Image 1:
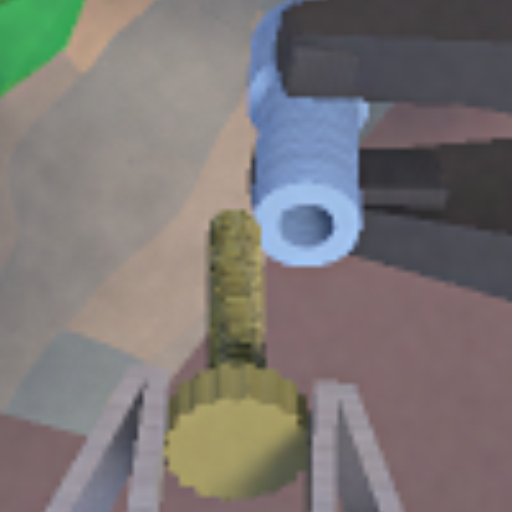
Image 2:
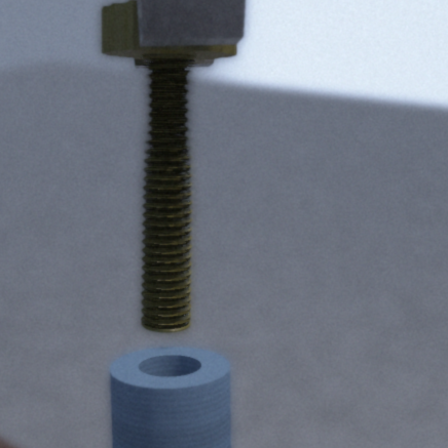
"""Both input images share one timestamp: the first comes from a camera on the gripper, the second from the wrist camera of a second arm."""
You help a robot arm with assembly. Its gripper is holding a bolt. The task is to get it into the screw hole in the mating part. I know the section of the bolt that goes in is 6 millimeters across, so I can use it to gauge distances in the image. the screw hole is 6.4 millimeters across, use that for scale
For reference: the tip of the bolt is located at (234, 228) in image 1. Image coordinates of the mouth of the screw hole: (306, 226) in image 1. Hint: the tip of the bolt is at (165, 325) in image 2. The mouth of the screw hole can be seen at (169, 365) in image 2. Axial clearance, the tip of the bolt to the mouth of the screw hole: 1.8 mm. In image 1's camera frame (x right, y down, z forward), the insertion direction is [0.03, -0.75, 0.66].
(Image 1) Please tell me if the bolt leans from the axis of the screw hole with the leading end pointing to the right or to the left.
Left
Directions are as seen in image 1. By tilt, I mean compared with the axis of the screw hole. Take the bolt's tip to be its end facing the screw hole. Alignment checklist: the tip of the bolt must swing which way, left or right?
right
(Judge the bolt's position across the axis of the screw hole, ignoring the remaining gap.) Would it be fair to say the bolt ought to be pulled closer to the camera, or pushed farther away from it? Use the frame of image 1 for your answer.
pushed
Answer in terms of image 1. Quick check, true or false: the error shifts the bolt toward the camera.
True
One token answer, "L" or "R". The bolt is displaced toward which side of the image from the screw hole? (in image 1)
L
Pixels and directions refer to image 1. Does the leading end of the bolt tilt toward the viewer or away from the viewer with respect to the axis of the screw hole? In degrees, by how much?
2° away
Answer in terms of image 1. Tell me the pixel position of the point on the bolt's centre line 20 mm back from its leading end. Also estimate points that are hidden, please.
(236, 349)
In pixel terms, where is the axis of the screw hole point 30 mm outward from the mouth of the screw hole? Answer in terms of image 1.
(303, 419)
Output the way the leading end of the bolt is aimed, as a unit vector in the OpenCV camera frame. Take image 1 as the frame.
[-0.02, -0.73, 0.68]
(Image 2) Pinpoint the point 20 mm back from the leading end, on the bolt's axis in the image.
(168, 147)
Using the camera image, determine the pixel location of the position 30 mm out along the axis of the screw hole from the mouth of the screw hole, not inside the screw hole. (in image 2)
(162, 62)
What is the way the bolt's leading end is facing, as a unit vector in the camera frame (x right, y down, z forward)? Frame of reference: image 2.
[-0.01, 0.99, 0.16]
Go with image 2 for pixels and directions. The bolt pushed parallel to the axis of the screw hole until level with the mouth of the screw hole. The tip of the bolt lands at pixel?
(166, 340)
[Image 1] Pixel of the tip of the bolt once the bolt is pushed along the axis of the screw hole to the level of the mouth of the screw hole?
(235, 218)
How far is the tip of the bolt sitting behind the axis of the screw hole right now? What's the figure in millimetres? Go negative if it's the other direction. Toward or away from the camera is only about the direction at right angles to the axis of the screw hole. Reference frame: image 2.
+8.1
